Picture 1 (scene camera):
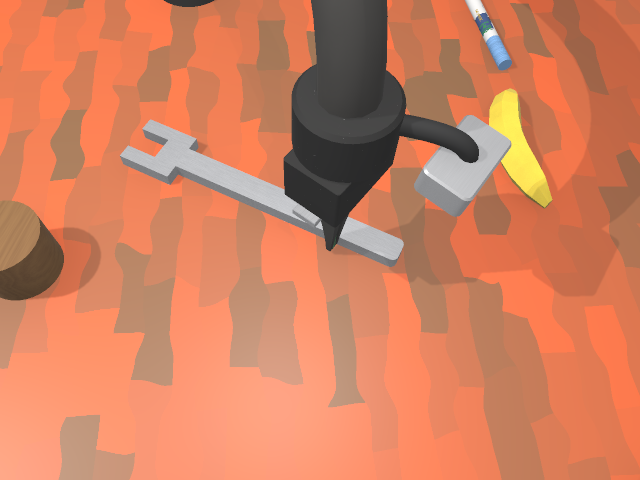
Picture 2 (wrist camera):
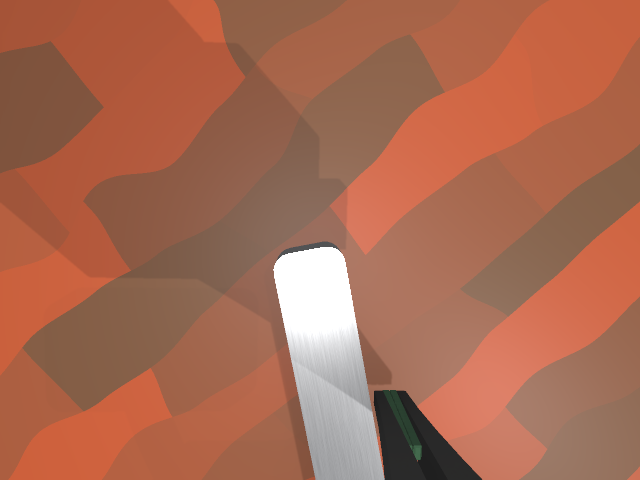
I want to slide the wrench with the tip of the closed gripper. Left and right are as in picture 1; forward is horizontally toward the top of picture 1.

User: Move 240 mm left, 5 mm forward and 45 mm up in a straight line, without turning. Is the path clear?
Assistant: Yes.
